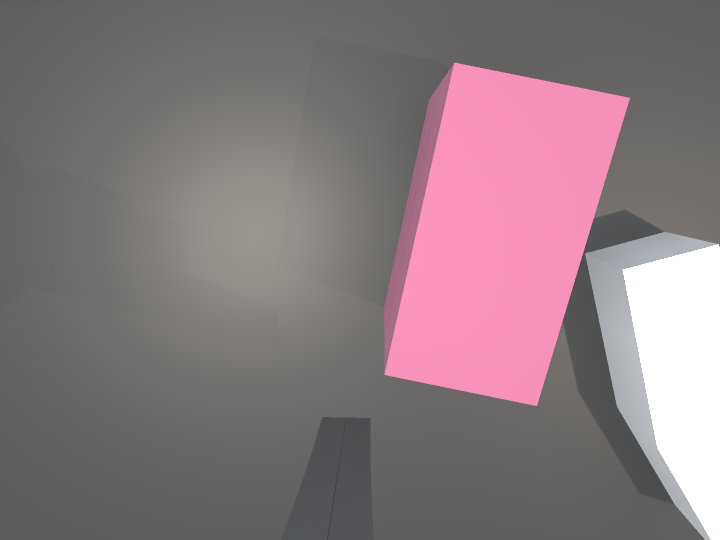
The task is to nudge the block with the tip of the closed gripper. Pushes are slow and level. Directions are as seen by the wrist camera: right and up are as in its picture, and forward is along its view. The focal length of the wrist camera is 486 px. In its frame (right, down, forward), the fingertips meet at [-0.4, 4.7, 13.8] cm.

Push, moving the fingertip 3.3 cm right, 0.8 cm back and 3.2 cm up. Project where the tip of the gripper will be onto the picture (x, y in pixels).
[470, 326]

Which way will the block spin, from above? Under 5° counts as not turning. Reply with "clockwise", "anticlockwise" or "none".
anticlockwise

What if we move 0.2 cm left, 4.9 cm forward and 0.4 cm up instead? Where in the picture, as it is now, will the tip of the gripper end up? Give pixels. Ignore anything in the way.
[344, 382]

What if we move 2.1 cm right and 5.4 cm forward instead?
[404, 389]

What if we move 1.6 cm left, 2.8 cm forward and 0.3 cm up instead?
[301, 400]

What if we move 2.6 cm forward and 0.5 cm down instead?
[349, 424]

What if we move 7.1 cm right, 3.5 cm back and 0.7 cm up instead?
[675, 456]

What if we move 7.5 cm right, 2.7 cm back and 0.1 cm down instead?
[670, 479]

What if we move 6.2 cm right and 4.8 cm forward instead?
[511, 393]
